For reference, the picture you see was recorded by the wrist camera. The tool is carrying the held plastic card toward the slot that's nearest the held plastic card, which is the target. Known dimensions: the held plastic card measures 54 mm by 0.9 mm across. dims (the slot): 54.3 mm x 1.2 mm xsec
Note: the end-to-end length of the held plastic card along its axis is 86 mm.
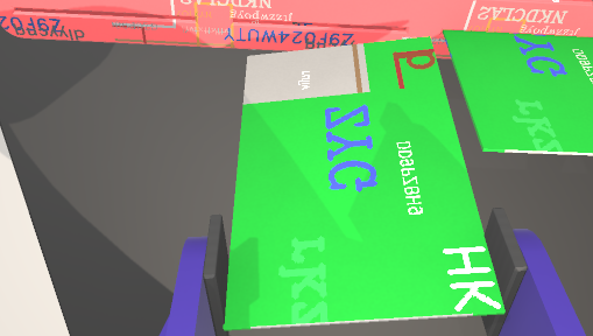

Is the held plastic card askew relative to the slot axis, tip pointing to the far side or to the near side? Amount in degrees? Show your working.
If it were straight, the held plastic card would be seen about 36° from end-on
It's seen about 37° from end-on
Its back end leans 37 - 36 = 1° to the far side, so its tip points to the near side
=> 1° to the near side
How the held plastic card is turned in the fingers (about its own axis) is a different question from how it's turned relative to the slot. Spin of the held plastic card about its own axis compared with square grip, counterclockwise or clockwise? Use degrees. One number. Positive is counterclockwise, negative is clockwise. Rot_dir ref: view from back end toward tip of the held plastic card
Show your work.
Across its tip, its midline runs from (252, 56) to (425, 37)
Square in the fingers, that would run from (250, 48) to (424, 45)
So it's rolled about 7° counterclockwise
=> +7
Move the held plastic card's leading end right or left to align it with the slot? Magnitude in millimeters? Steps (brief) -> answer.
Tip at (337, 47), slot at (320, 26)
Gap along the axis ≈ 11.9 mm
Pushed straight in, it lands at (334, 24)
Its miss has a component of 14.7 px right
Scale that way ≈ 3.23 px/mm
Offset = 14.7 / 3.23 = 4.6 mm
=> 4.6 mm left
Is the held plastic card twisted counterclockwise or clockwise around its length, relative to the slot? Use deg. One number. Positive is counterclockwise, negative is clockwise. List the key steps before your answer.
Across its tip, its midline runs from (252, 56) to (425, 37)
Matched to the slot, that would run from (250, 42) to (422, 51)
So it's rolled about 11° counterclockwise
=> +11
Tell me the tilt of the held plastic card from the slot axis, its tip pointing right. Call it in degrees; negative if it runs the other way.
+1
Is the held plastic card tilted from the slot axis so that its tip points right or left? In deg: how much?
1° right
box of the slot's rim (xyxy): [236, 20, 403, 32]
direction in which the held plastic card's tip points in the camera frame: [0.00, -0.74, 0.67]
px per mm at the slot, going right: 3.2
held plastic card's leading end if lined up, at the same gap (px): (322, 48)
